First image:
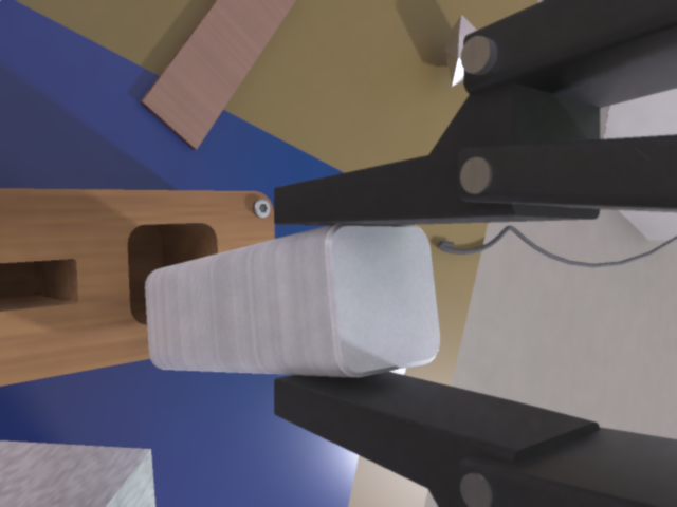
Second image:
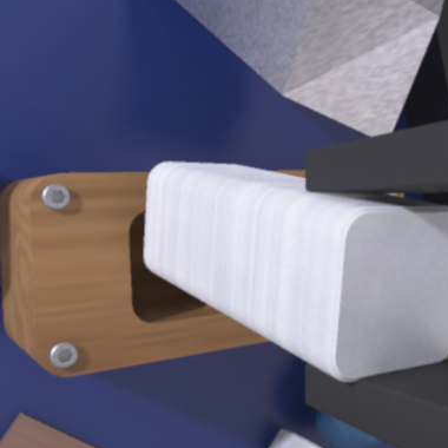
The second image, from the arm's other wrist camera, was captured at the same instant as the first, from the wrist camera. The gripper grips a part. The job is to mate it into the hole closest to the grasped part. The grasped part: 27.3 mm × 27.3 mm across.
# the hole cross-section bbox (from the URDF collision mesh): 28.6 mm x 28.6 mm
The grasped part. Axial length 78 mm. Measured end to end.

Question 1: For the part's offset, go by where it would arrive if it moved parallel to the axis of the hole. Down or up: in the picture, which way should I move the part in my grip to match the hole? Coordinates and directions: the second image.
down
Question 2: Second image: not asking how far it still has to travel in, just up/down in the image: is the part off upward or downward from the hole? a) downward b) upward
b
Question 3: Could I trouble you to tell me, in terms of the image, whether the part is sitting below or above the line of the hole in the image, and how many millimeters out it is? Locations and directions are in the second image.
Above, 11.9 mm
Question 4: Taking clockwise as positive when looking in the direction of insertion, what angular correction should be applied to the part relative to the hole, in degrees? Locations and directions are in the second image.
-3°
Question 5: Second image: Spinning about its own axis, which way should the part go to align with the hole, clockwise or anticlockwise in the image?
It should go anticlockwise.
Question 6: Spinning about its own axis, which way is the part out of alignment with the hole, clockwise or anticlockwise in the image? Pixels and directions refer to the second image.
It's out clockwise.
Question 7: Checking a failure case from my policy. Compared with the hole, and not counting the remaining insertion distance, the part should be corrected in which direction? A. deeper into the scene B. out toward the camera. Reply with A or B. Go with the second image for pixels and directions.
A
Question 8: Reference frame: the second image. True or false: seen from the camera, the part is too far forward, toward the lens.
True
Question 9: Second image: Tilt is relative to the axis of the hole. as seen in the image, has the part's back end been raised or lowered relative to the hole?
it's been lowered.
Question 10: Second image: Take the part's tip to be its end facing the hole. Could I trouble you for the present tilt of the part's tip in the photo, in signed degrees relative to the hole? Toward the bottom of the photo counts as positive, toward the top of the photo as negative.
-8°
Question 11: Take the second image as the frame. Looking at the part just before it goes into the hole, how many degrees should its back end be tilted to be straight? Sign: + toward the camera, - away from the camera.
+3°
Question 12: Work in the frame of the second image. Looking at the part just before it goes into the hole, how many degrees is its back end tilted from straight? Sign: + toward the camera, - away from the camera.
-3°
